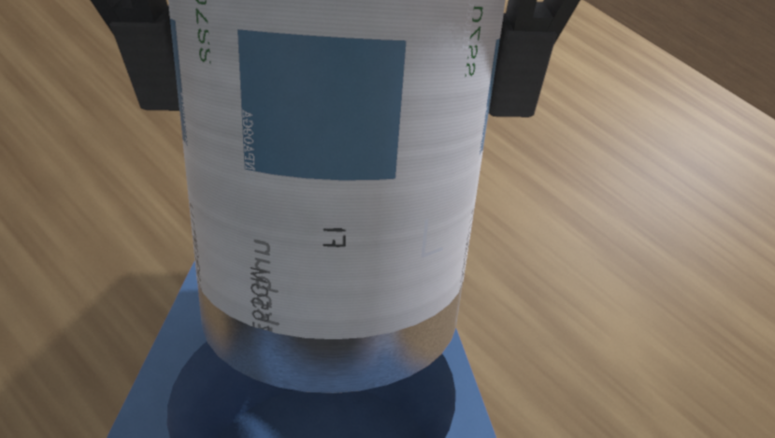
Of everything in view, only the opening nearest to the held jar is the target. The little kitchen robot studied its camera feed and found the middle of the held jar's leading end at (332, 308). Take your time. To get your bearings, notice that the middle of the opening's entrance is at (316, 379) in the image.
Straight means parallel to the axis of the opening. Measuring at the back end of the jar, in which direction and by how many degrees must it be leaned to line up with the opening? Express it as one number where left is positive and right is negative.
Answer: +2°
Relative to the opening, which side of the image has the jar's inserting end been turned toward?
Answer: Left
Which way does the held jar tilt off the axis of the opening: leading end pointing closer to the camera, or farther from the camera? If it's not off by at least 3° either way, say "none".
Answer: none
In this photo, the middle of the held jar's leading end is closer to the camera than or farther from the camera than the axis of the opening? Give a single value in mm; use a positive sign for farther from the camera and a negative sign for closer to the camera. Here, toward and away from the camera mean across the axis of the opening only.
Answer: 12.8
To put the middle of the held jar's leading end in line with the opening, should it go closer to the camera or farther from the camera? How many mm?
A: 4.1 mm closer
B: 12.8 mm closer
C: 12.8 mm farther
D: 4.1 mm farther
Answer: B
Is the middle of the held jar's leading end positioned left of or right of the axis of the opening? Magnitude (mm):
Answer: 4.2 mm right
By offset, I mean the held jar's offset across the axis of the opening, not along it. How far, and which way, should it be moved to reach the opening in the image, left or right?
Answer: 4.2 mm left
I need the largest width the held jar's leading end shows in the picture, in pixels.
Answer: 235
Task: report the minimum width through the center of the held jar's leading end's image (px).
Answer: 138
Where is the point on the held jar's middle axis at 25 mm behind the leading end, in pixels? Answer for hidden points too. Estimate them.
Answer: (334, 218)
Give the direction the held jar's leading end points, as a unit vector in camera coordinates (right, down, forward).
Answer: [-0.06, 0.91, 0.40]
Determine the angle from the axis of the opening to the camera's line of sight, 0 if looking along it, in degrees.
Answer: 47
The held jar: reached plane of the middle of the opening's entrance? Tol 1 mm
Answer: No
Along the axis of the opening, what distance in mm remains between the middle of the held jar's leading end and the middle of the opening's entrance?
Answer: 11.1 mm
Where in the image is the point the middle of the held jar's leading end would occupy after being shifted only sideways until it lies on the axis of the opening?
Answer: (315, 342)
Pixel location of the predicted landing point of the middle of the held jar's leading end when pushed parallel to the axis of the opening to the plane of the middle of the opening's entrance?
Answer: (332, 343)
